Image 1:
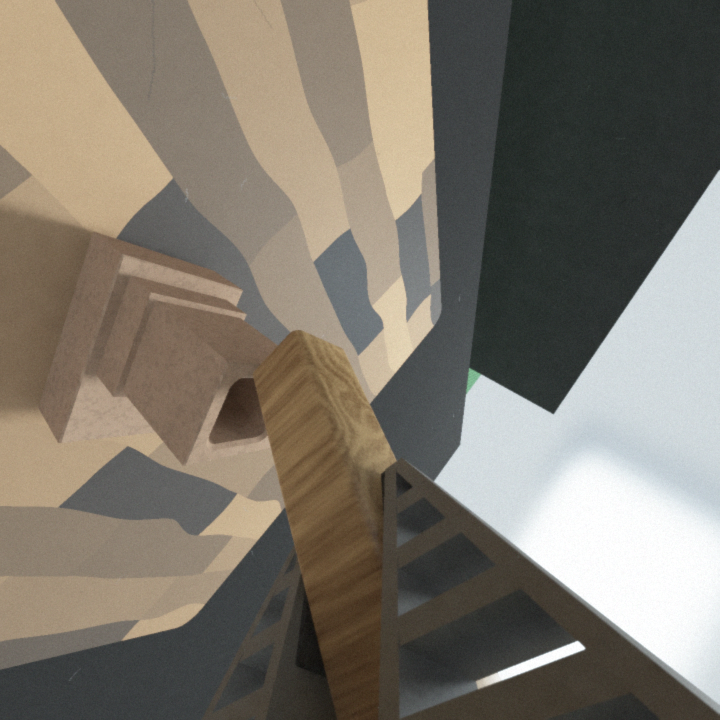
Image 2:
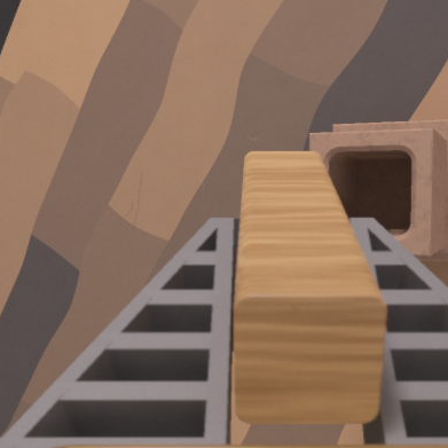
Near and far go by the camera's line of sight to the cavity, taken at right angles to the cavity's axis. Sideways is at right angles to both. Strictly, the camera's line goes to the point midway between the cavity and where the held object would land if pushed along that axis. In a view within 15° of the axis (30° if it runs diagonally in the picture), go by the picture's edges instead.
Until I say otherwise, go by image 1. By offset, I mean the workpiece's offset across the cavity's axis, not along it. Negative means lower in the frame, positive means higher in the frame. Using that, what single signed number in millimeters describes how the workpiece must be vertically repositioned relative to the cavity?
-18.9 mm

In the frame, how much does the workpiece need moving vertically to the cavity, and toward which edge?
18.9 mm, toward the bottom edge

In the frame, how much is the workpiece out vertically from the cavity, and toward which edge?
18.9 mm, toward the top edge

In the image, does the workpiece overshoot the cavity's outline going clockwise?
Yes.

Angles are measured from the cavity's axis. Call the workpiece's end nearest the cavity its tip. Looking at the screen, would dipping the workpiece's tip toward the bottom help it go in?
Yes

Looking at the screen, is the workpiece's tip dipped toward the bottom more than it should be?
No

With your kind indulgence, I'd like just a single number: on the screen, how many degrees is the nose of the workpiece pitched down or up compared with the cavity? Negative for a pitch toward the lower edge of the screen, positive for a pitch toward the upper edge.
+26.2°

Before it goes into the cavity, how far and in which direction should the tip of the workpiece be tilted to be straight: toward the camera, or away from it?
5.8° toward the camera

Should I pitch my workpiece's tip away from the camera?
No.
